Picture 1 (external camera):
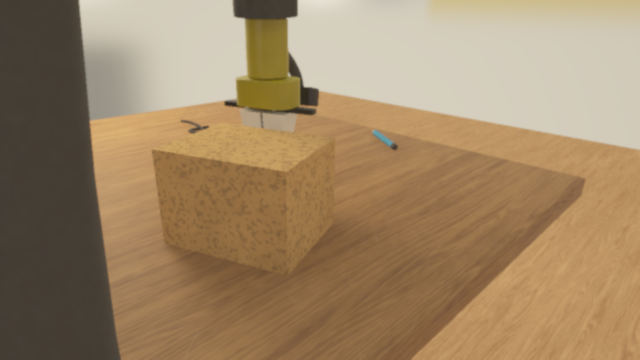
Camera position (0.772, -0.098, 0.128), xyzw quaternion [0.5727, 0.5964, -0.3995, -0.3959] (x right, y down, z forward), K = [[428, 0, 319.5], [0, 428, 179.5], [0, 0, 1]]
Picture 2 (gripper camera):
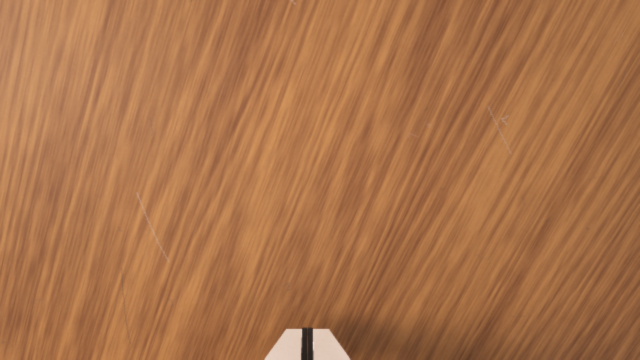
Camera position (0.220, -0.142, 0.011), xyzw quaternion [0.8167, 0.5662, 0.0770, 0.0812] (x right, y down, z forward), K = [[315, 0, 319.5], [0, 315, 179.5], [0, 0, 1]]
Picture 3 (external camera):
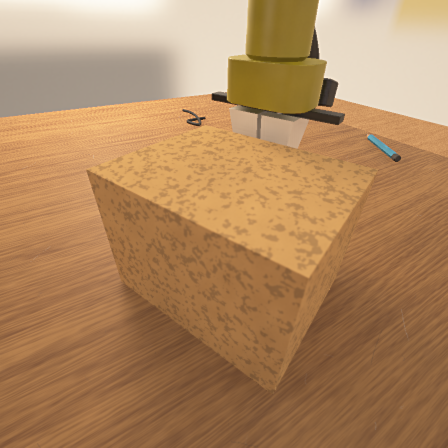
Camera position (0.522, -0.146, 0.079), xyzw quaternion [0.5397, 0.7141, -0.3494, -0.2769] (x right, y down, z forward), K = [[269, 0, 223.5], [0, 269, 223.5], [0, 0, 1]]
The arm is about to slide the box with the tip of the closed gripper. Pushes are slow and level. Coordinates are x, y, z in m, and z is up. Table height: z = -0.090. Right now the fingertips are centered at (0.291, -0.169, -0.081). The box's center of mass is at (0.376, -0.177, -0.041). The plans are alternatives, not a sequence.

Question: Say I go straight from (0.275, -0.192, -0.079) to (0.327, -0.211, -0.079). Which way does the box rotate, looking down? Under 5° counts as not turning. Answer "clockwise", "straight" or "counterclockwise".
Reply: counterclockwise

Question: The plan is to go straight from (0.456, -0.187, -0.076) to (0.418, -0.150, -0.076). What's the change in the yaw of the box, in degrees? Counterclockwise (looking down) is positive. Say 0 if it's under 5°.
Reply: 16

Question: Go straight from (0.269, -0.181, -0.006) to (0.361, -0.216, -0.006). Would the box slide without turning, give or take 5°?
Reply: No
